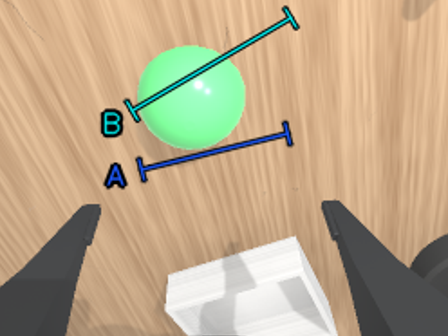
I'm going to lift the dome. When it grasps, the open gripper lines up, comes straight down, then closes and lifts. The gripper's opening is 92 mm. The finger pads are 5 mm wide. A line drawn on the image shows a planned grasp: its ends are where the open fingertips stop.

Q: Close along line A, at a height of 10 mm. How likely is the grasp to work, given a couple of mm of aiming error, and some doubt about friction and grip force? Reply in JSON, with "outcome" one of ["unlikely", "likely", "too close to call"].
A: {"outcome": "unlikely"}
